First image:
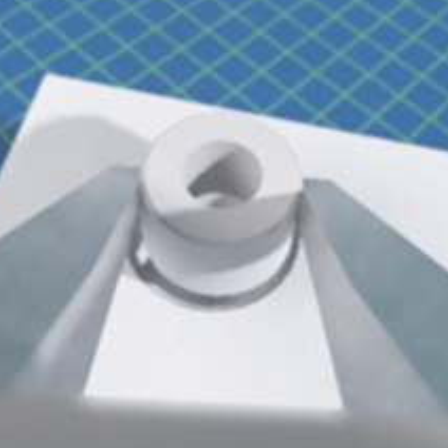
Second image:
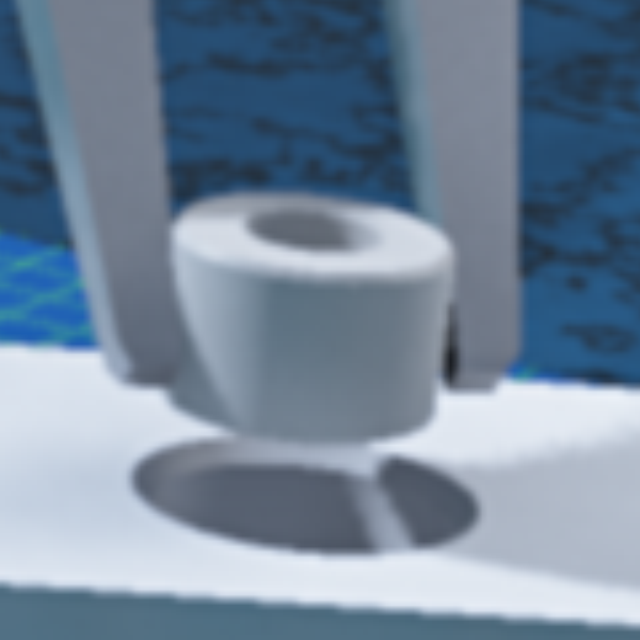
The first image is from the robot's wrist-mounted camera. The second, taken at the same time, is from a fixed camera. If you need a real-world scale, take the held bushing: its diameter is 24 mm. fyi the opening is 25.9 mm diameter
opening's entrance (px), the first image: (212, 228)
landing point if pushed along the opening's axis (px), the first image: (215, 248)

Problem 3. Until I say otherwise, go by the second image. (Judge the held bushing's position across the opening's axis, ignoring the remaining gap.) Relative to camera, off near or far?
Far

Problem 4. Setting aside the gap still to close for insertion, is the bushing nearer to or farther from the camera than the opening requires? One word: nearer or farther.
farther
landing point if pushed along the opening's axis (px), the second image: (287, 478)
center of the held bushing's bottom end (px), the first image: (217, 225)
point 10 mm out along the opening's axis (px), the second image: (317, 381)
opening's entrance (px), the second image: (305, 493)
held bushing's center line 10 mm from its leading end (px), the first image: (220, 190)
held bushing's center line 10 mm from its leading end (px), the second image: (308, 286)
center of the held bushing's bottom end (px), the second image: (296, 398)
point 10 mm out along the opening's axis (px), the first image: (215, 196)

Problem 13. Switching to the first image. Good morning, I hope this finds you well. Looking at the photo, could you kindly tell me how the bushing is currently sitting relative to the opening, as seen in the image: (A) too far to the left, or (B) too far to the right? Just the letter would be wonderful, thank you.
B
